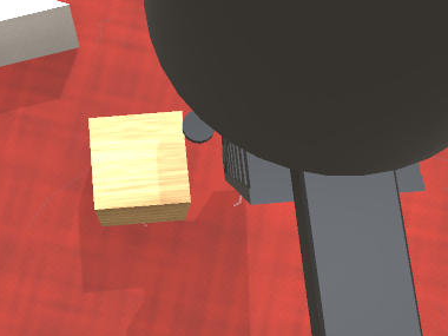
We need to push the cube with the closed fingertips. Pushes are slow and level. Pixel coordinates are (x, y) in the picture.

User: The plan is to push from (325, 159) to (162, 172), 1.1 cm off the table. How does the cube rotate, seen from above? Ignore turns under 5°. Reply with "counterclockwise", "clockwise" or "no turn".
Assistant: no turn
